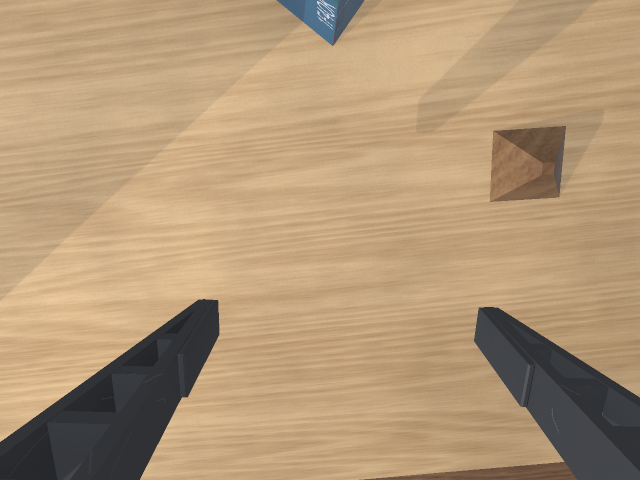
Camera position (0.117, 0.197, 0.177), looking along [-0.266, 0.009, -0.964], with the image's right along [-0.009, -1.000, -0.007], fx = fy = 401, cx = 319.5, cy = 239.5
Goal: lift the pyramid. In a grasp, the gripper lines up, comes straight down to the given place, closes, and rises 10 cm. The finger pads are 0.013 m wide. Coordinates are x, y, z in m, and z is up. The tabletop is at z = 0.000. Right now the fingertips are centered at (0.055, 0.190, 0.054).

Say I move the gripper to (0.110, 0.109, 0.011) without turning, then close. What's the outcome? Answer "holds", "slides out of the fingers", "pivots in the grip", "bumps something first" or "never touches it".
slides out of the fingers

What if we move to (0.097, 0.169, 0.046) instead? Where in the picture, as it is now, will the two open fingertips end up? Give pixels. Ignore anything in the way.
(280, 187) and (543, 195)
